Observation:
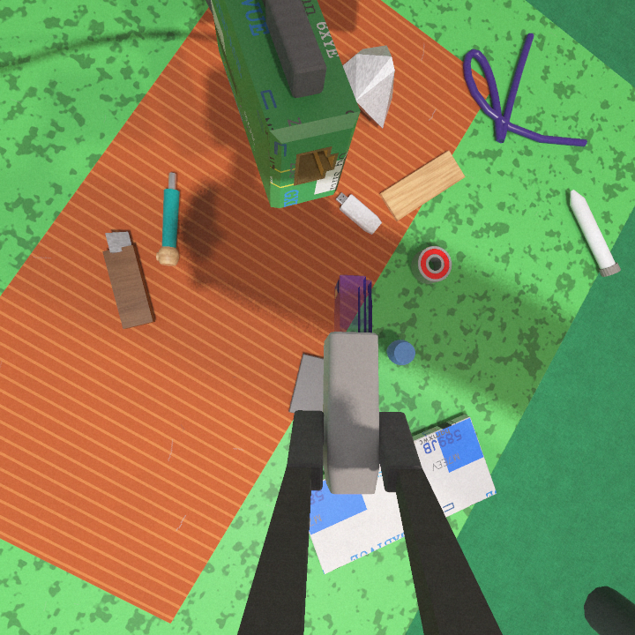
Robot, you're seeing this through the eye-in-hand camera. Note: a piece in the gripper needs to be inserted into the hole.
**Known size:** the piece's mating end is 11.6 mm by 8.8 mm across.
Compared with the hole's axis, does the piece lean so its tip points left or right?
right
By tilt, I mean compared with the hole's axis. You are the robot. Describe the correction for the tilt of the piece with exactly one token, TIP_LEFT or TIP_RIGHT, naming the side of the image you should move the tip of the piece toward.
TIP_LEFT
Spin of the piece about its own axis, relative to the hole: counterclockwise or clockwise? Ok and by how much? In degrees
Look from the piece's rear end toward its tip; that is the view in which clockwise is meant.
2° counterclockwise
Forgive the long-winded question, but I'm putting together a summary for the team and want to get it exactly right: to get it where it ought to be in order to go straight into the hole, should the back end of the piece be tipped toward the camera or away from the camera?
Away
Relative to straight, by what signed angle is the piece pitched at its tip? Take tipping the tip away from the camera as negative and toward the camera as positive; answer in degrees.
-5°
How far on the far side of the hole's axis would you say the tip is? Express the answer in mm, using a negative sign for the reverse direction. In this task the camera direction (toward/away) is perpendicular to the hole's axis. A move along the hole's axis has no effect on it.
11.5
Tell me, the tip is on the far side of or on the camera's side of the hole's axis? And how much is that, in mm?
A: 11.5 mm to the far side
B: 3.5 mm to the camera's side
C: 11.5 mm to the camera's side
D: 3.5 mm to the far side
A
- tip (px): (349, 281)
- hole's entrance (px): (311, 167)
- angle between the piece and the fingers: 59°
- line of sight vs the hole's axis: 61°
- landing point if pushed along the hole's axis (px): (316, 188)
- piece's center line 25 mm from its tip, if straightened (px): (381, 370)
